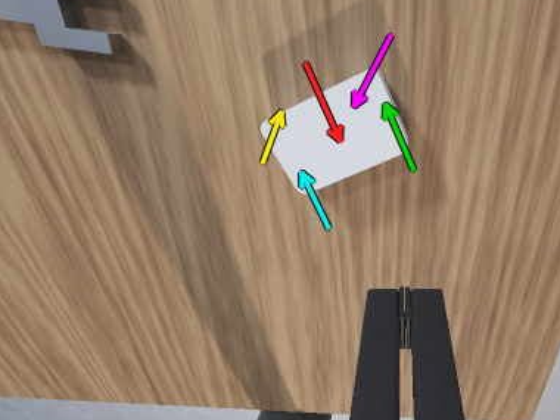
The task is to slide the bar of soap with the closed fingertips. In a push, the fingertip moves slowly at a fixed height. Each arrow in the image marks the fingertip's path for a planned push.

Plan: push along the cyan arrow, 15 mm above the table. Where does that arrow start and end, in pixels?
From [328, 227] to [302, 173]

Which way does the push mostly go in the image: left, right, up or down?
up

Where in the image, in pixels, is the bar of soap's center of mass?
[337, 133]

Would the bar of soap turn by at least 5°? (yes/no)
yes
